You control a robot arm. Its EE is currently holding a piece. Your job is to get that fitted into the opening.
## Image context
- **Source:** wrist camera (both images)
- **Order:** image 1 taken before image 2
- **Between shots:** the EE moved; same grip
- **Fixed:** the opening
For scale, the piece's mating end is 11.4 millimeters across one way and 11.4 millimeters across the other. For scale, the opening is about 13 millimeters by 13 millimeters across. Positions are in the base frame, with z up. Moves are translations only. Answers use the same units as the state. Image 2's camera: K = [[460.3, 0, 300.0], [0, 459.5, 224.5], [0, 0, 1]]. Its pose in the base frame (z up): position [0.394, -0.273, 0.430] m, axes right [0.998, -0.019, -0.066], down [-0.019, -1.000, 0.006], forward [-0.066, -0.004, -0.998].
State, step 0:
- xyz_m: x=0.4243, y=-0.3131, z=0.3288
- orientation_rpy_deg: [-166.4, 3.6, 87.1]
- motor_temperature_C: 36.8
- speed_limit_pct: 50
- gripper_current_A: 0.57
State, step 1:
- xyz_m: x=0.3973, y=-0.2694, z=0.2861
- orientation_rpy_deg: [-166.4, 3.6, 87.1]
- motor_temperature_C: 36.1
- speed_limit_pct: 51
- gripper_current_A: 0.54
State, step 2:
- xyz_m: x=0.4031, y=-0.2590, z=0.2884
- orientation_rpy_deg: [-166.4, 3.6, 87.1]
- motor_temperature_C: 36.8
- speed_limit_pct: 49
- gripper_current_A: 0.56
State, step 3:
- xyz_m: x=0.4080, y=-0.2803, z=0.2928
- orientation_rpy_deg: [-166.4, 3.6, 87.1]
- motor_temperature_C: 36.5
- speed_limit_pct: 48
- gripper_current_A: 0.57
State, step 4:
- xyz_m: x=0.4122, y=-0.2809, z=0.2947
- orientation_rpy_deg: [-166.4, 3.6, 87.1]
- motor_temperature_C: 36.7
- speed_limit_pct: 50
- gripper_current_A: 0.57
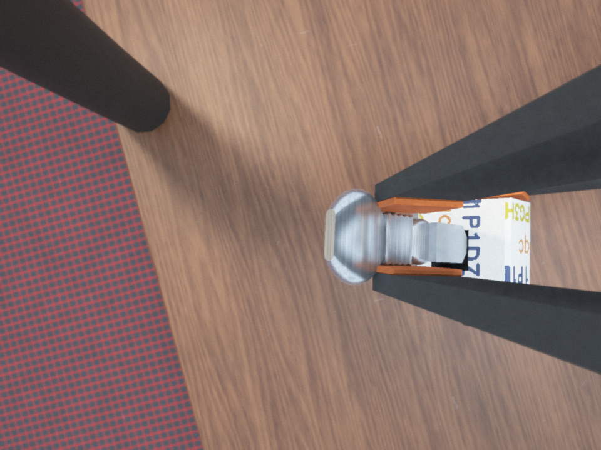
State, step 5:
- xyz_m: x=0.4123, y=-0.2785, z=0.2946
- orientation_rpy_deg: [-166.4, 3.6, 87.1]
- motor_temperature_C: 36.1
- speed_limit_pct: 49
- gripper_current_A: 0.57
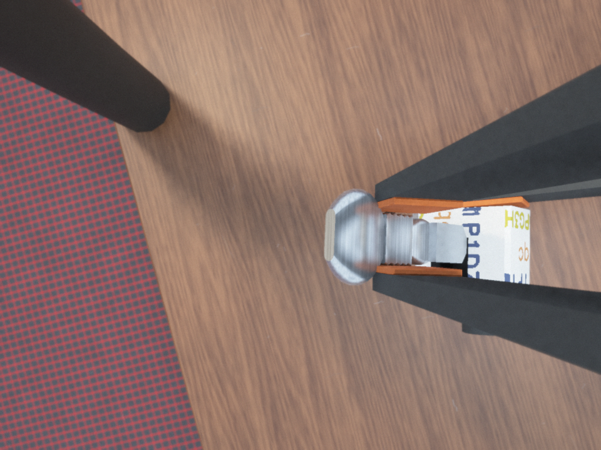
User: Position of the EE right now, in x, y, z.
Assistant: x=0.4123, y=-0.2785, z=0.2946
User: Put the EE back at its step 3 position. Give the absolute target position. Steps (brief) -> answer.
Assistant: Now at x=0.4123, y=-0.2785, z=0.2946
Move by x=-0.0043, y=-0.0018, z=-0.0018
x: 0.4123 - 0.0043 = 0.4080
y: -0.2785 - 0.0018 = -0.2803
z: 0.2946 - 0.0018 = 0.2928
=> x=0.4080, y=-0.2803, z=0.2928
